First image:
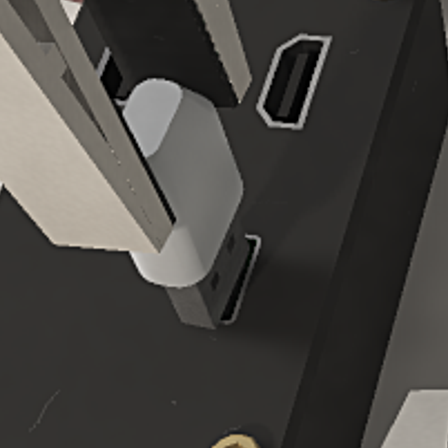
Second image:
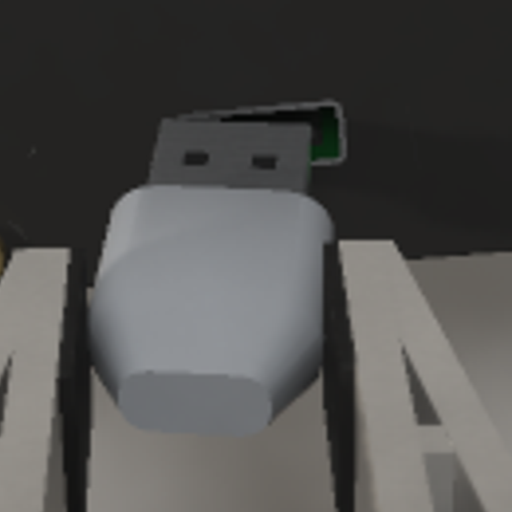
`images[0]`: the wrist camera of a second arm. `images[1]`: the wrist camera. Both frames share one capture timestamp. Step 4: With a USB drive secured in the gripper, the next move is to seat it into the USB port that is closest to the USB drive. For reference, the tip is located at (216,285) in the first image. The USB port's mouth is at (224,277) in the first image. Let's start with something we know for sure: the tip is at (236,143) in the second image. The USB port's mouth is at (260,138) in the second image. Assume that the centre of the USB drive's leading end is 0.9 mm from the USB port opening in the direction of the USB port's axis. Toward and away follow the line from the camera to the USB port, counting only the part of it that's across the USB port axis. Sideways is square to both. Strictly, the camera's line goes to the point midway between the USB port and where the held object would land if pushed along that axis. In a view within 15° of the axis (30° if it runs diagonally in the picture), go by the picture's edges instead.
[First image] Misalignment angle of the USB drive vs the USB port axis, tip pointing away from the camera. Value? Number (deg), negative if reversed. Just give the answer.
4.1

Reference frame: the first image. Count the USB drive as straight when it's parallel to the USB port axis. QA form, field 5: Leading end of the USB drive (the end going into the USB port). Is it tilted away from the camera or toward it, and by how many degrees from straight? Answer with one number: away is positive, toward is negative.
4.1°

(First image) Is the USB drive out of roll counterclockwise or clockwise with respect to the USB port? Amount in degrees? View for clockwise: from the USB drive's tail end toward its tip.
clockwise, 6.1 deg

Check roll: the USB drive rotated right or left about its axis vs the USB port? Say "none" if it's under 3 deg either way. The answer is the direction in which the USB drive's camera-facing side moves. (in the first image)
left

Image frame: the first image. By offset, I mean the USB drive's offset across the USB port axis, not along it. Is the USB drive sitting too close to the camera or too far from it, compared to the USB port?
Too close

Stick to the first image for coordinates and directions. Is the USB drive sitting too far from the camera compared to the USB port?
No

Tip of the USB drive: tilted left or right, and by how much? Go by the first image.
Right by 1.9°

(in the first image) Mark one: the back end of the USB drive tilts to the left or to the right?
left

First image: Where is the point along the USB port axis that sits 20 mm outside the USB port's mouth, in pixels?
(186,167)

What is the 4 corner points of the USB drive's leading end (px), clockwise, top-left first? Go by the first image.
(216,240), (251,248), (216,330), (180,323)

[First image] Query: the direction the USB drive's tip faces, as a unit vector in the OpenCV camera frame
[0.04, 0.48, 0.88]

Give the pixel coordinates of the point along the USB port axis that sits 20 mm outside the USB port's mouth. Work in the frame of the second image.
(259,288)

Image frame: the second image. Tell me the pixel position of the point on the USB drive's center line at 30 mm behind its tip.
(197,386)

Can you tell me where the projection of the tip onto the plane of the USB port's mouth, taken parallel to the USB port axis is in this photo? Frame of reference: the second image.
(237,137)

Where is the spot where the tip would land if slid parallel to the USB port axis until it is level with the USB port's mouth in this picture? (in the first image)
(218,289)

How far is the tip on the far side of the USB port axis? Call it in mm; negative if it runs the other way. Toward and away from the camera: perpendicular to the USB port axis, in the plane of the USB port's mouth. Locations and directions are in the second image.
-0.1
